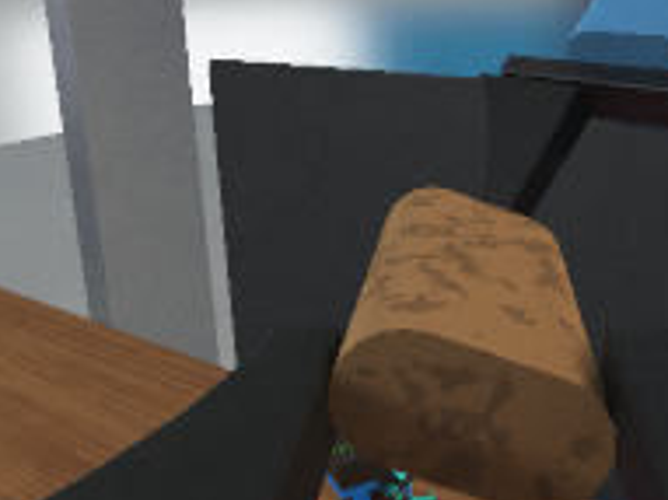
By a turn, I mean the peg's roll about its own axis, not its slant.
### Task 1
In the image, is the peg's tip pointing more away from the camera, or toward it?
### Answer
Away
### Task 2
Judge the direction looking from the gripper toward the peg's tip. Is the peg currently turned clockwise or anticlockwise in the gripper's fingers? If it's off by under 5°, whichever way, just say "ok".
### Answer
Clockwise
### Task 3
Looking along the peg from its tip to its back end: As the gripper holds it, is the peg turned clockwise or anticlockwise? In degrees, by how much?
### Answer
Anticlockwise, 19°
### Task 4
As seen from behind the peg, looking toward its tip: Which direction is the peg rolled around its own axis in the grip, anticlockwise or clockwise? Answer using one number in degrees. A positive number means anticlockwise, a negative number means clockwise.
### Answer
-19
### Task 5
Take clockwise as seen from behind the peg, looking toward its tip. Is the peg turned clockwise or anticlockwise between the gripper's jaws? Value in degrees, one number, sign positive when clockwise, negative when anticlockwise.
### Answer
19
